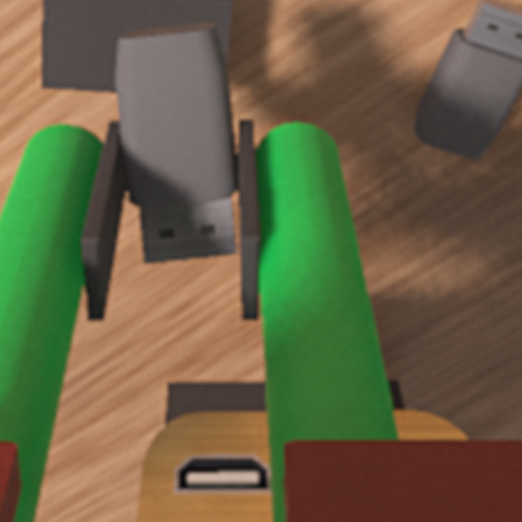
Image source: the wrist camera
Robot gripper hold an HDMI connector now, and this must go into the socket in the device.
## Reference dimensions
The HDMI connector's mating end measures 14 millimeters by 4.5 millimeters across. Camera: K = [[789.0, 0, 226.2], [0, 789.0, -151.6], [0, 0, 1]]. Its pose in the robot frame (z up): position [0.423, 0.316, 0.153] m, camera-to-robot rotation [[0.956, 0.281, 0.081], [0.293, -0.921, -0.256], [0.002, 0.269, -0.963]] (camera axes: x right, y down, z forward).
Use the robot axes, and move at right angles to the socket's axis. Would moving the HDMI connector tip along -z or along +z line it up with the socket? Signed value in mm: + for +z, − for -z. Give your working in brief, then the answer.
Move right ≈ 4.5 mm, along [0.95, 0.30, -0.03]
Move to the far side ≈ -4.2 mm, along [-0.03, -0.01, -1.00]
z: 4.5 × -0.03 + -4.2 × -1.0 = 4.1 mm
=> 4.1

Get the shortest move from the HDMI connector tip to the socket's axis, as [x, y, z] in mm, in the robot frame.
[4.4, 1.4, 4.1]

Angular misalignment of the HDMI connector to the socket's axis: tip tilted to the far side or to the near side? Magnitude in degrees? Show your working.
If it were straight, the HDMI connector would be seen about 47° from end-on
It's seen about 67° from end-on
Its tail end leans 67 - 47 = 20° to the far side, so its tip points to the near side
=> near side, 20°

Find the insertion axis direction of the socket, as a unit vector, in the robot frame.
[0.30, -0.95, 0.00]

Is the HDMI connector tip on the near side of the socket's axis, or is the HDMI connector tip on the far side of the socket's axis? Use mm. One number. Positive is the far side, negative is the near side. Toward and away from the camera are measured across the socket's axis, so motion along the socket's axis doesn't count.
4.2

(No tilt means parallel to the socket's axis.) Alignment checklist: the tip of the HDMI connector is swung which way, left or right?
right

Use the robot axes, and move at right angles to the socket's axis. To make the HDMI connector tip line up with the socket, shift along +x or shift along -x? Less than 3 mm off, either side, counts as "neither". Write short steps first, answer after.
Move right ≈ 4.5 mm, along [0.95, 0.30, -0.03]
Move to the far side ≈ -4.2 mm, along [-0.03, -0.01, -1.00]
x: 4.5 × 0.95 + -4.2 × -0.03 = 4.4 mm
=> +x

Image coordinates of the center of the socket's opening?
(223, 473)

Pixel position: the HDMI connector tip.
(191, 254)

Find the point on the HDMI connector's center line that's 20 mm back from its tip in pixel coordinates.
(177, 120)

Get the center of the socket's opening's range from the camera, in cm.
16.2 cm

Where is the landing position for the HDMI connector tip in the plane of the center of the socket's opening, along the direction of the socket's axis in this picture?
(195, 448)
